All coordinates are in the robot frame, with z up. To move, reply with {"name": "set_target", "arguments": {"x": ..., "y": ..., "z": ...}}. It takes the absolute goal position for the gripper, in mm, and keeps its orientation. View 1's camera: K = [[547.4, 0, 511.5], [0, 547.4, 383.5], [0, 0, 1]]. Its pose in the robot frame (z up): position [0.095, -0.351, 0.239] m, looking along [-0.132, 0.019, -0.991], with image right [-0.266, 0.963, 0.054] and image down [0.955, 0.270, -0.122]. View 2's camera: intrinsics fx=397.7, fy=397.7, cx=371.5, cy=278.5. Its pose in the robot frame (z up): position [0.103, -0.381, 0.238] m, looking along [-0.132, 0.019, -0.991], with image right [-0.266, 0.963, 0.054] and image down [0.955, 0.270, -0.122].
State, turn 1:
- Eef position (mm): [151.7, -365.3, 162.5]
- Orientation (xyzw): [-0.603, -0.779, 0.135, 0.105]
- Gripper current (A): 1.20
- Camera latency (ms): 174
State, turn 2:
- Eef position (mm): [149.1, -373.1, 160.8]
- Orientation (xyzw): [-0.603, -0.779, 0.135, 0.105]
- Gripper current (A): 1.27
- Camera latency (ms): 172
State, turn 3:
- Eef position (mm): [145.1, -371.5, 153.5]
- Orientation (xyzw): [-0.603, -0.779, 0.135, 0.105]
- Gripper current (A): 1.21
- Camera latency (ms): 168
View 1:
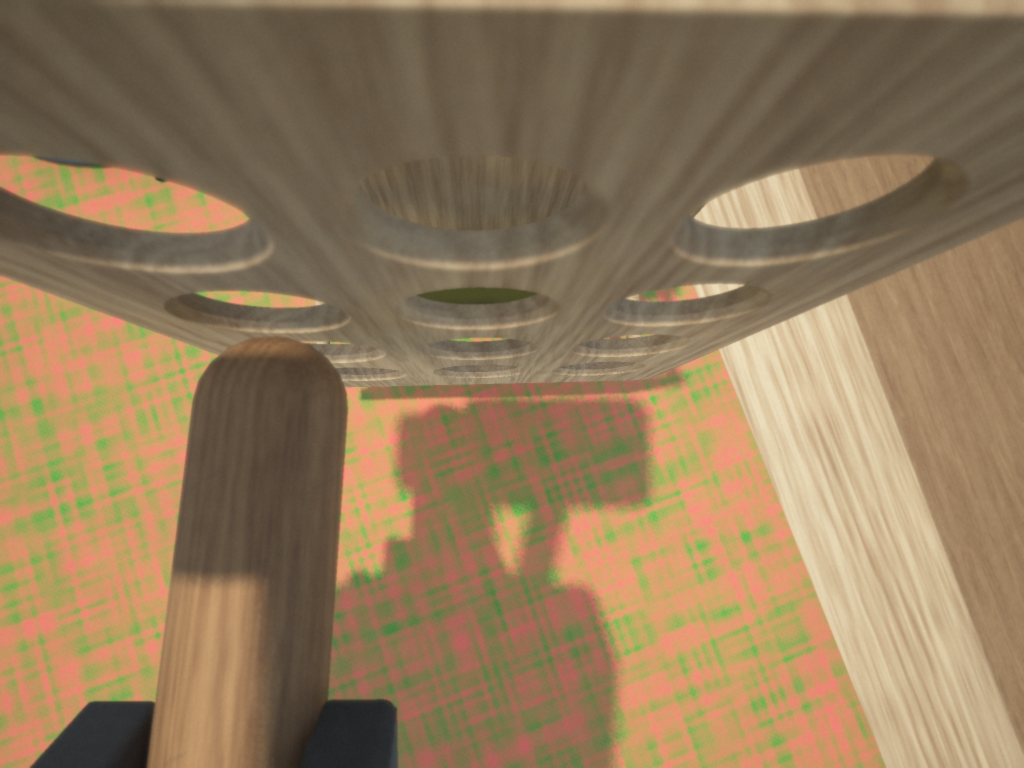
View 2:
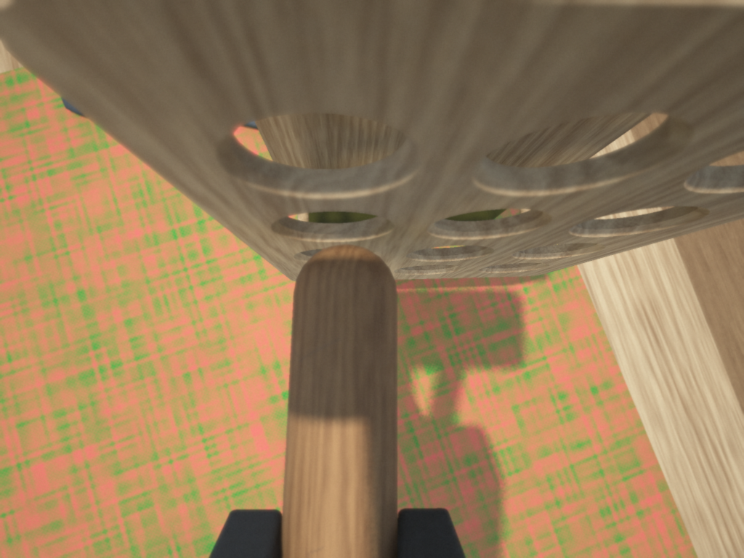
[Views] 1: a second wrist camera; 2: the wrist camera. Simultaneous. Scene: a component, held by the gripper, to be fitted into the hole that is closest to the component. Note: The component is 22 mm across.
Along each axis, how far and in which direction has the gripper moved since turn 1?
[-6.6, -6.2, -9.0]
